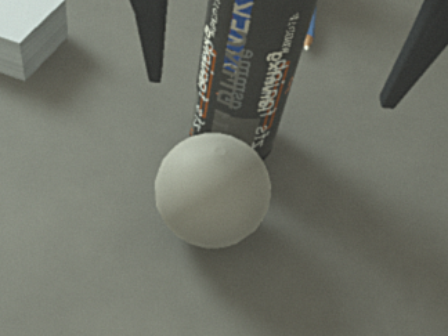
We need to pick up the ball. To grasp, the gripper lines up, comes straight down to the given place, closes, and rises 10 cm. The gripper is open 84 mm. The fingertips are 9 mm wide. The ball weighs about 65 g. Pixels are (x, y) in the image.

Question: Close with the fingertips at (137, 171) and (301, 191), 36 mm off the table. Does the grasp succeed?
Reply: Yes.
